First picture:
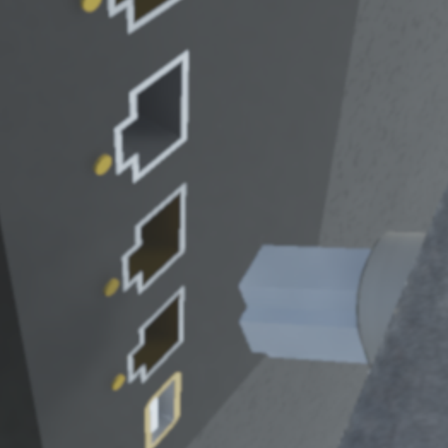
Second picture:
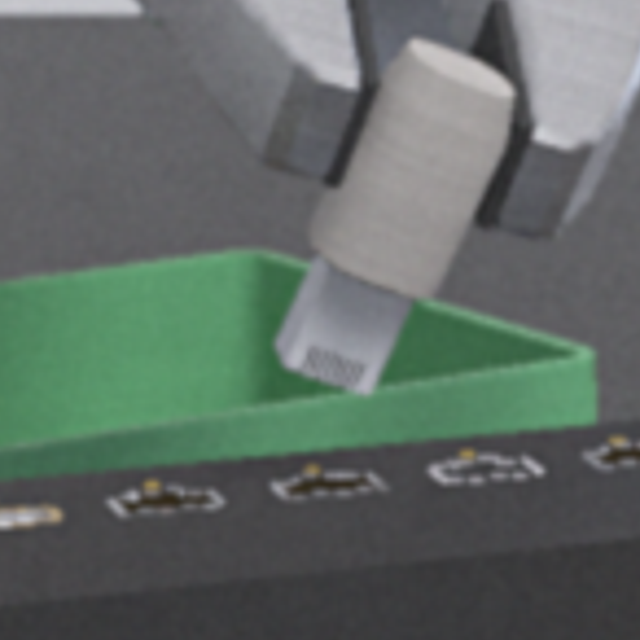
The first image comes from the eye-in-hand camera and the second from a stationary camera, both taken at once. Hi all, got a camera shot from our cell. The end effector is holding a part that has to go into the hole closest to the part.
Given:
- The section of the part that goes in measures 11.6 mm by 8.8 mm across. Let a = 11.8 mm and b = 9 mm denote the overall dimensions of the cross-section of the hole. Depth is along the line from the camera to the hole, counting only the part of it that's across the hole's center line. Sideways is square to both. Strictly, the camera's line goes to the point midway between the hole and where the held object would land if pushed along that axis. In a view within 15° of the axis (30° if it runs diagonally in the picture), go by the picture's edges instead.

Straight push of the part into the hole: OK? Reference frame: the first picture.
No. Swing the part's tail end 24 degrees down in the image and 14 degrees away from the camera, pivoting on its tip. Then push it straight in.
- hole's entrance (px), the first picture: (161, 239)
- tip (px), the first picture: (263, 301)
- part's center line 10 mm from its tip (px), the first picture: (342, 305)
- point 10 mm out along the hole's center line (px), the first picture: (229, 280)
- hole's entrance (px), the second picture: (328, 486)
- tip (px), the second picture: (321, 371)
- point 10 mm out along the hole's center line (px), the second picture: (323, 409)
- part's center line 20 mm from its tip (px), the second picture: (385, 232)
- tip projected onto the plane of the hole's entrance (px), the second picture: (328, 486)
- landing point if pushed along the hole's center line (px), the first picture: (160, 239)
